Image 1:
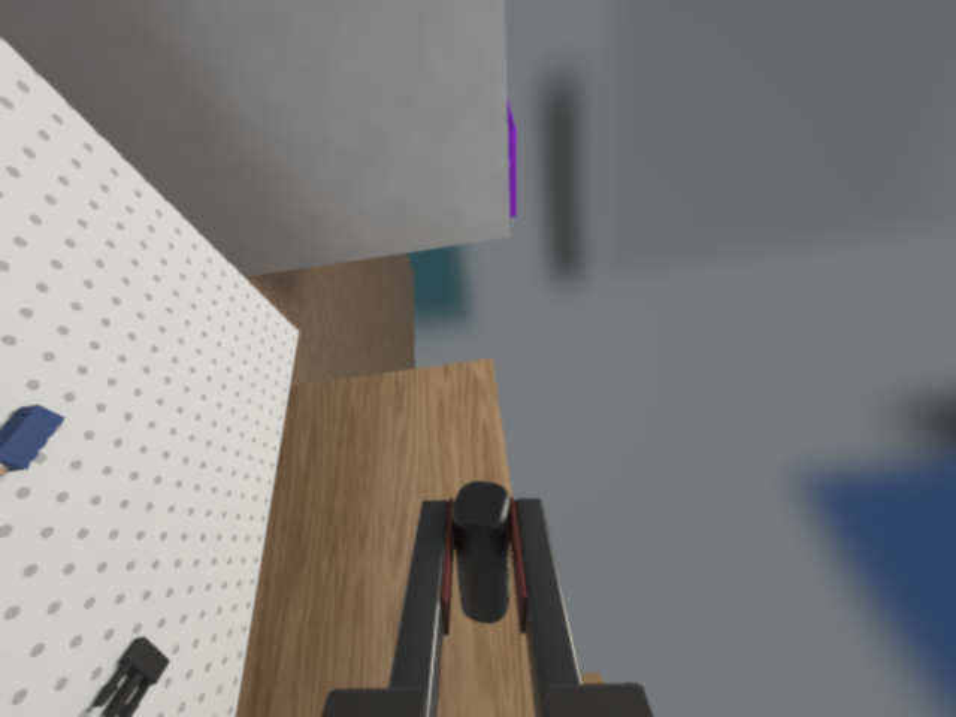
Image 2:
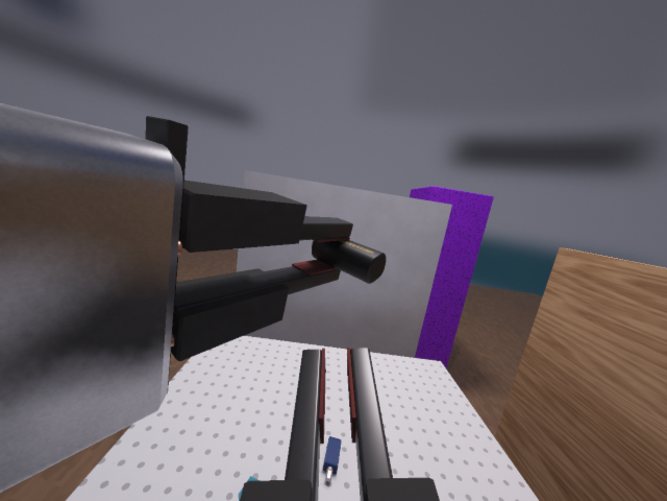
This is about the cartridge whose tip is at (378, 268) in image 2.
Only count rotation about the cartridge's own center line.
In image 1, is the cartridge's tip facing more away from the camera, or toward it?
Away

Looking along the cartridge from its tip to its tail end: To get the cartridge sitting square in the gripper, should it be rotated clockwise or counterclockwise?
Clockwise
